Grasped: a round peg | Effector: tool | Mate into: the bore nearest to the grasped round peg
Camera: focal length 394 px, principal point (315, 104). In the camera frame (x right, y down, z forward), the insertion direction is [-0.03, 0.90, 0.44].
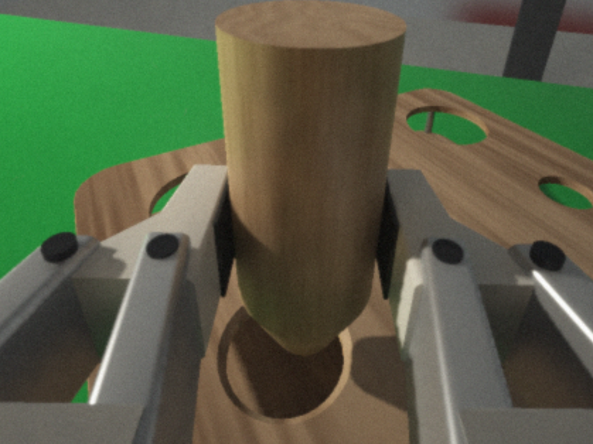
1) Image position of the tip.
(304, 325)
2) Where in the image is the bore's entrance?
(285, 346)
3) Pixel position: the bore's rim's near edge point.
(283, 414)
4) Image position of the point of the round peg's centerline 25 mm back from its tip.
(305, 251)
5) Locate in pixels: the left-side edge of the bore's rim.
(226, 347)
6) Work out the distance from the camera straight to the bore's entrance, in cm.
12.0 cm
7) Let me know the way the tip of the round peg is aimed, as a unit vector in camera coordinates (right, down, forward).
[-0.03, 0.90, 0.44]
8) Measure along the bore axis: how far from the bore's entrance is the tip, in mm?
9.3 mm
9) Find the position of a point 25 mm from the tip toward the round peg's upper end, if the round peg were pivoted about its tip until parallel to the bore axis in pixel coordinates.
(306, 252)
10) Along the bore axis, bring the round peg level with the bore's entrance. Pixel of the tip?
(303, 348)
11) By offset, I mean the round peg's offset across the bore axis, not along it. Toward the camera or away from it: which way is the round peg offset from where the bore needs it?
Toward
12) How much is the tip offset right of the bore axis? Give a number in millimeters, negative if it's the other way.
4.6
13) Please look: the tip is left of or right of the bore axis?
right
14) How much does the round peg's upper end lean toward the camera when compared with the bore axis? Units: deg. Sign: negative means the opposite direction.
-0.2
